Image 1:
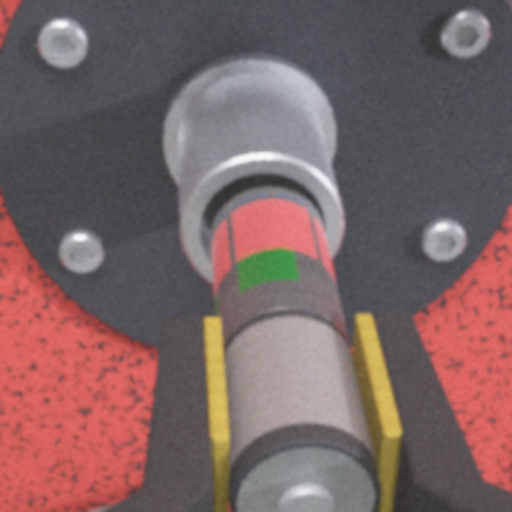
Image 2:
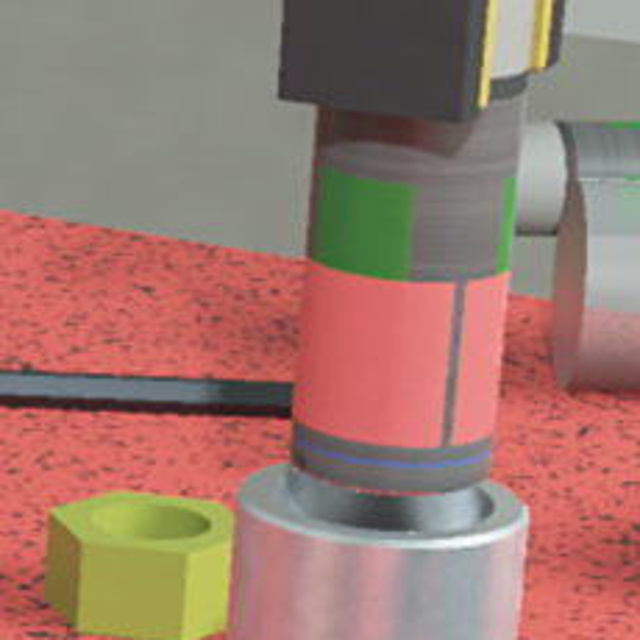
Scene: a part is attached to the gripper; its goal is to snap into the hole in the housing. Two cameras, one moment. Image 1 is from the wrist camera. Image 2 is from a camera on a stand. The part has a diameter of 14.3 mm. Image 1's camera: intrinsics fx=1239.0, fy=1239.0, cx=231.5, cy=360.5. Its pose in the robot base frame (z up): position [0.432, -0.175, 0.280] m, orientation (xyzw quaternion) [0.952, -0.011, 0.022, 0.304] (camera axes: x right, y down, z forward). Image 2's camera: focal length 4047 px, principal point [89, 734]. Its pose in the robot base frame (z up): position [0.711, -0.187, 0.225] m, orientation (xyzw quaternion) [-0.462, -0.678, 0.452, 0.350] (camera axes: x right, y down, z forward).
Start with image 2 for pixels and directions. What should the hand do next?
It's lined up and straight, so guide it straight in.
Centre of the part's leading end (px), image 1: [267, 236]
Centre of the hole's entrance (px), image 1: [262, 229]
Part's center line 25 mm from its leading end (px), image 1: [283, 349]
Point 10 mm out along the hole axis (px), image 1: [268, 270]
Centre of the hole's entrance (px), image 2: [382, 497]
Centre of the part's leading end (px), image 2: [388, 468]
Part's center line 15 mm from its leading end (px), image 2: [406, 262]
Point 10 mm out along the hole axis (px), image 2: [393, 361]
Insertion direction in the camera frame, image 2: [-0.06, 0.94, 0.35]
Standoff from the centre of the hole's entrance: 2.3 mm
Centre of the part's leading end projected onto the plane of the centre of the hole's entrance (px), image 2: [386, 499]
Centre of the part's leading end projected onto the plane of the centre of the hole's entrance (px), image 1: [265, 227]
